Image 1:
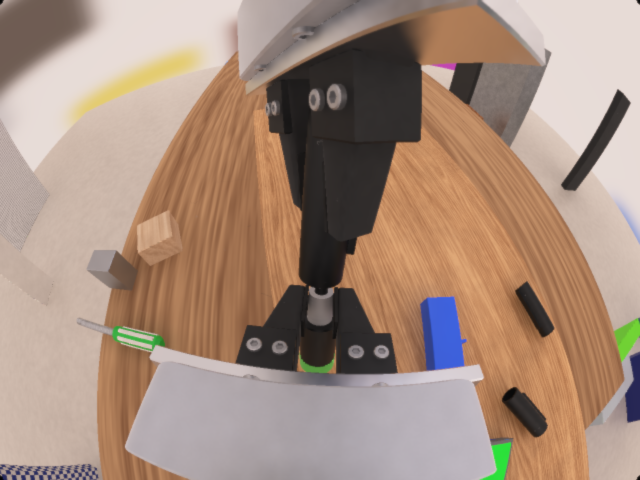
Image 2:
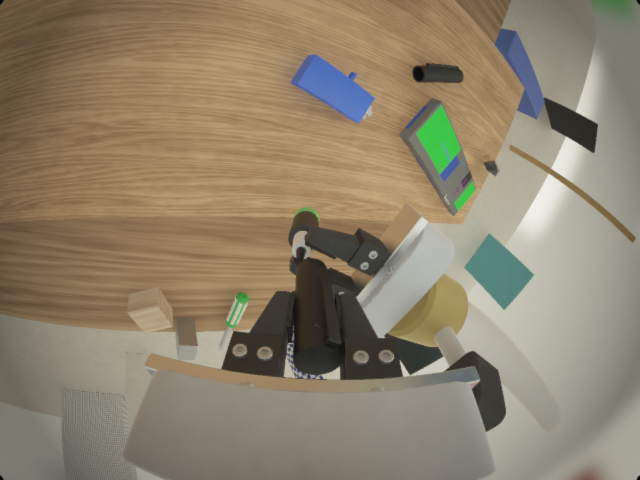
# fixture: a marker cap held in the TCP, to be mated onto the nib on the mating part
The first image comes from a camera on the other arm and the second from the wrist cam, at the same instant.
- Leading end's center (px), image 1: [320, 274]
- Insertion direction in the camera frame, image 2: [0.01, -0.42, 0.91]
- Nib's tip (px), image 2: [299, 260]
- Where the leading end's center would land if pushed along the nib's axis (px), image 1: [320, 282]
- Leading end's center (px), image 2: [311, 271]
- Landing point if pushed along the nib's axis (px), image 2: [312, 268]
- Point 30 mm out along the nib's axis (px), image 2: [293, 297]
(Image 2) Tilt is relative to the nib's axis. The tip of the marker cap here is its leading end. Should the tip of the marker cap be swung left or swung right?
It should be swung right.
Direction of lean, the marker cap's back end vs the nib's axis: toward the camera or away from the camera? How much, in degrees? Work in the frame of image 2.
Toward, 1.0 degrees
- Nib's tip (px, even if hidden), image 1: [322, 271]
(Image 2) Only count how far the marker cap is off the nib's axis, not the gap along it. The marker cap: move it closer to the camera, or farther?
Closer
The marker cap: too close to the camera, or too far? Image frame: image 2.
Too far
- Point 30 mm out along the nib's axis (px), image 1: [326, 196]
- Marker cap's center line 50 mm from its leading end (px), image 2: [316, 348]
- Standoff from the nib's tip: 3.5 mm
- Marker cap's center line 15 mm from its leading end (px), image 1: [324, 238]
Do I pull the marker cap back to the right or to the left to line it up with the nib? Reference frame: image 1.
right
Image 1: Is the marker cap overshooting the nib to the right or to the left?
left
